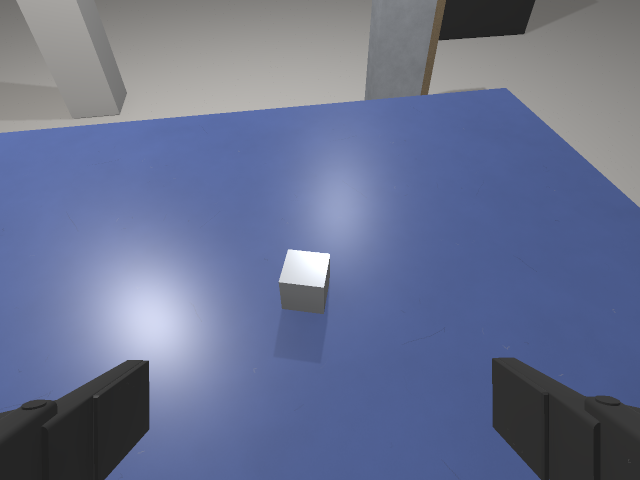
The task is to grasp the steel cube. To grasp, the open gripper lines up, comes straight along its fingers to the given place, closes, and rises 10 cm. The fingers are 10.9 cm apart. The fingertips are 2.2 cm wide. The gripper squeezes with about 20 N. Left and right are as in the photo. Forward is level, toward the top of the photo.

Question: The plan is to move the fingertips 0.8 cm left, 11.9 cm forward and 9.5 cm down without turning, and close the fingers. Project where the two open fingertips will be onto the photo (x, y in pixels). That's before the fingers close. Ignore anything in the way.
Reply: (230, 285) and (388, 284)

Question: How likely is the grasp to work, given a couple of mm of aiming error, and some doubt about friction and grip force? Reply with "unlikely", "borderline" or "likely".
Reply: borderline
